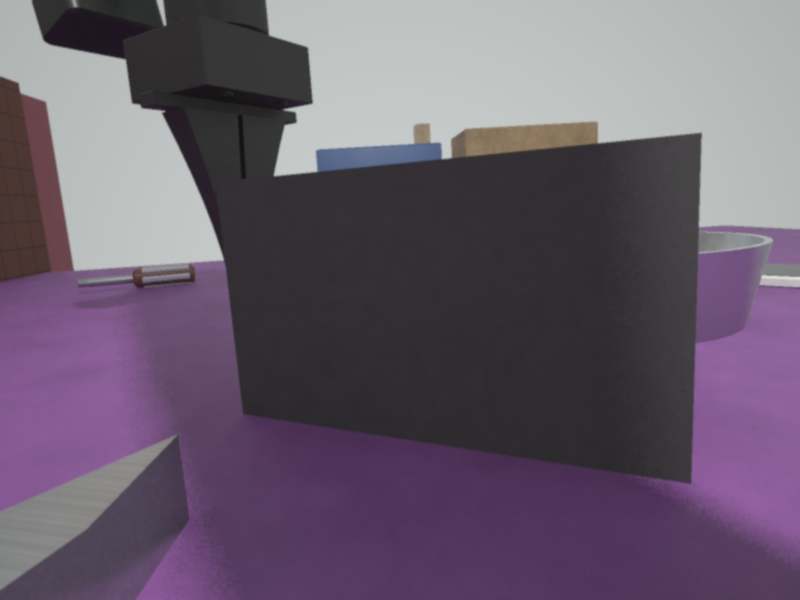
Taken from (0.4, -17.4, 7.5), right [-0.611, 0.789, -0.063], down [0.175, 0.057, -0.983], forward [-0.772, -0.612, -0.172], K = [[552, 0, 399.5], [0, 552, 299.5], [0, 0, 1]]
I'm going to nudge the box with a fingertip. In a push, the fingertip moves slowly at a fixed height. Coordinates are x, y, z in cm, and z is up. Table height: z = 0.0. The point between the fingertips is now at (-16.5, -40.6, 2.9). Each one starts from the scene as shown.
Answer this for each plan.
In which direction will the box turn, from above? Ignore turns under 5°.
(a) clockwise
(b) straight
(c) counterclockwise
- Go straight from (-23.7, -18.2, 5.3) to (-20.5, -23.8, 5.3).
b
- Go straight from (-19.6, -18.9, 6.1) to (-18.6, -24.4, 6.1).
b
